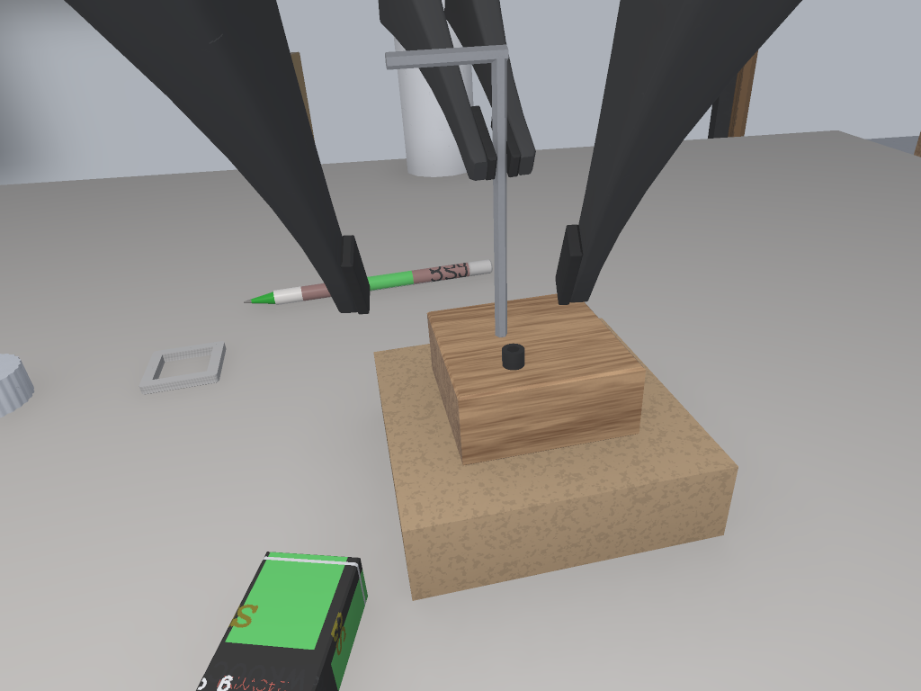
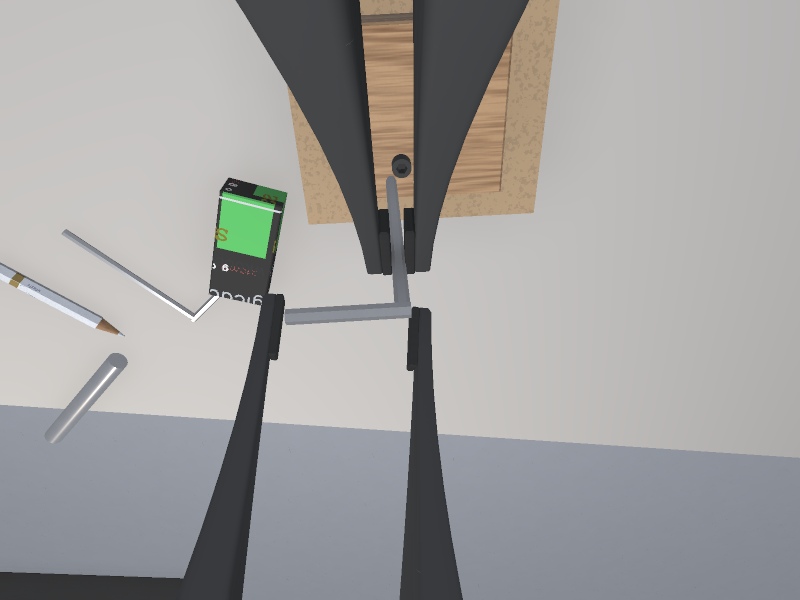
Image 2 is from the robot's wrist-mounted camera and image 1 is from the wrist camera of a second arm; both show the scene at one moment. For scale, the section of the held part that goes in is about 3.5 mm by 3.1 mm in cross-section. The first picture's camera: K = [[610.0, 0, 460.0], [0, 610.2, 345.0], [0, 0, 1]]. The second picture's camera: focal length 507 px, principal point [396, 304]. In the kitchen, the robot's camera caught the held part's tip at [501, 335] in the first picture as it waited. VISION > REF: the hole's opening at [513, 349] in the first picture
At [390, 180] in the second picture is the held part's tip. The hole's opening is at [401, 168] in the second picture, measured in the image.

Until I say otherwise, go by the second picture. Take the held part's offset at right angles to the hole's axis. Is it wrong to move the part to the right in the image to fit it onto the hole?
No
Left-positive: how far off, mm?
4 mm
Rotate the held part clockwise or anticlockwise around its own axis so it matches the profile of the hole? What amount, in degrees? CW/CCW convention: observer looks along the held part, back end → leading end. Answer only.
0°
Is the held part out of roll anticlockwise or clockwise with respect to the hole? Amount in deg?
0°
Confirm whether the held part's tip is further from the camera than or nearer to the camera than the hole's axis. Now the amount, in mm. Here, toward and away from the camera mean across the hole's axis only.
further, 1 mm
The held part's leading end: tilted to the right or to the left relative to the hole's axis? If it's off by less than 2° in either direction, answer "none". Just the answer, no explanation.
none
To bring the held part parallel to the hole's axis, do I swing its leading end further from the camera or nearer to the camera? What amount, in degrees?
further, 1°
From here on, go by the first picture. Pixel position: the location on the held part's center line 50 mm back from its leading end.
[499, 156]
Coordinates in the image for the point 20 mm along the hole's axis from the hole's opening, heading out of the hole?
[512, 286]
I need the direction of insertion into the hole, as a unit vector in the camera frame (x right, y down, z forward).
[0.06, 0.87, 0.49]
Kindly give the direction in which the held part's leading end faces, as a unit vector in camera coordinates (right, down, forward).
[0.04, 0.86, 0.51]
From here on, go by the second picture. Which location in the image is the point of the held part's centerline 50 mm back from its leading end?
[398, 256]
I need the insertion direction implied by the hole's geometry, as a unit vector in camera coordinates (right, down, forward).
[-0.03, -0.57, 0.82]
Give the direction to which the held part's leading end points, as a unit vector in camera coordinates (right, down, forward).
[-0.04, -0.59, 0.81]
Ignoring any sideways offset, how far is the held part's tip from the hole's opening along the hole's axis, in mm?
6 mm
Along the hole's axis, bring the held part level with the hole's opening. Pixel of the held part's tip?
[390, 173]
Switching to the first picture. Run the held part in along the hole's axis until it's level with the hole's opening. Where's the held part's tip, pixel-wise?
[501, 353]
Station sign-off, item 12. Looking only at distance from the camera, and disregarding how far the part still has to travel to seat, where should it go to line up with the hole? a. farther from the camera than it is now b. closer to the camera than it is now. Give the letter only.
a
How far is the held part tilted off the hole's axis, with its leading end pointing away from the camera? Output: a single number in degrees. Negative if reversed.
1
